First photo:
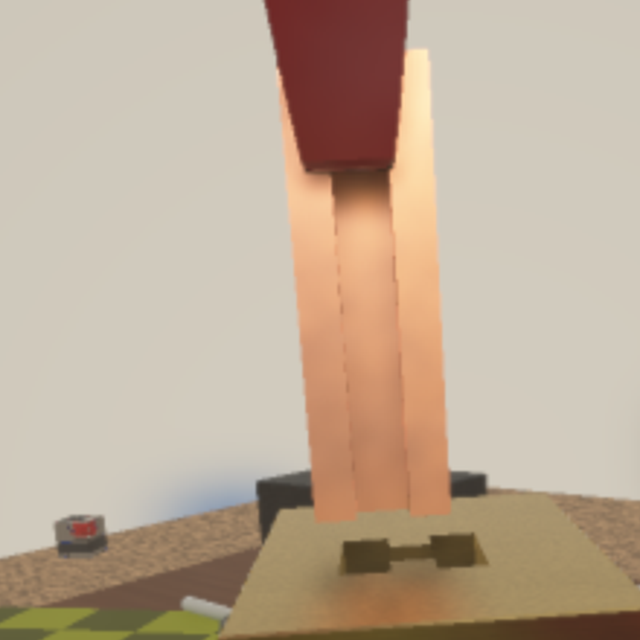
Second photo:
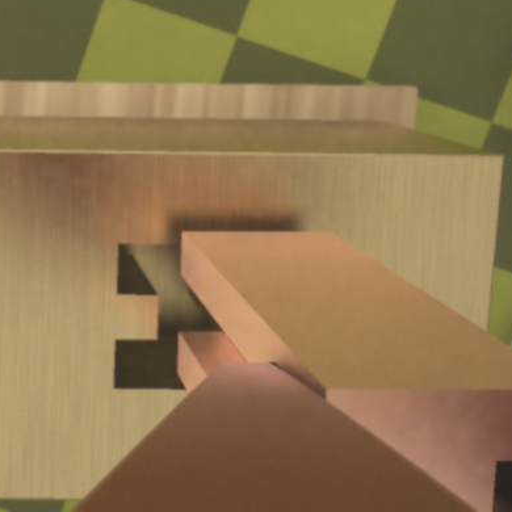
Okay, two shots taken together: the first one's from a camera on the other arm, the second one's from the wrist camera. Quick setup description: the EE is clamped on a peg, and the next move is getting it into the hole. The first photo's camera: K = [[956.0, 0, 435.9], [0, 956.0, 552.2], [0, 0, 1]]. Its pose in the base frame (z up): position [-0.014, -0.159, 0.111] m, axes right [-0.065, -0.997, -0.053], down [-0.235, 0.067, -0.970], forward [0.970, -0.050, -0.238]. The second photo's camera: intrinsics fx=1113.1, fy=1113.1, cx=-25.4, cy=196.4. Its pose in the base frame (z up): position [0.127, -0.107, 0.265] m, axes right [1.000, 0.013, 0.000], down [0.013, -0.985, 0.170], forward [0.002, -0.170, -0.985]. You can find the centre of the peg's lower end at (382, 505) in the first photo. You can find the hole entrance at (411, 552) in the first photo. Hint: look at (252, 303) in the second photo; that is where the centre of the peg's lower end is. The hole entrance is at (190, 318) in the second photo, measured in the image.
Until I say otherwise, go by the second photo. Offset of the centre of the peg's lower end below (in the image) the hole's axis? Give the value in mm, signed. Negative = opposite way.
-5
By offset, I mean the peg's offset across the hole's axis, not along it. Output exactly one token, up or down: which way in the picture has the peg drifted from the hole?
up
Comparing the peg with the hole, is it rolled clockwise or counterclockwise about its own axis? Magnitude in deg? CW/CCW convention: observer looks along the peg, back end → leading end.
Counterclockwise, 1°
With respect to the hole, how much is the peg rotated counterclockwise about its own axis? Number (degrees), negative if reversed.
1
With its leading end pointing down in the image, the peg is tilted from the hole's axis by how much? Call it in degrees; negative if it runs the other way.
0
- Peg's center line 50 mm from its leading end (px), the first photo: (364, 248)
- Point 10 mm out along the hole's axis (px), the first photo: (408, 502)
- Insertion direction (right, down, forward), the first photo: [0.05, 0.97, 0.24]
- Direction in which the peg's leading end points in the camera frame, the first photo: [0.05, 0.97, 0.24]
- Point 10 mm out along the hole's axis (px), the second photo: (201, 333)
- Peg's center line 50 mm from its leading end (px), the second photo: (345, 402)
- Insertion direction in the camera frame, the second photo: [0.00, -0.17, 0.99]
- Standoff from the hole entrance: 8 mm
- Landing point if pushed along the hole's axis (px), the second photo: (242, 291)
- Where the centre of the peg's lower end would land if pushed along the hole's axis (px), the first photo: (384, 543)
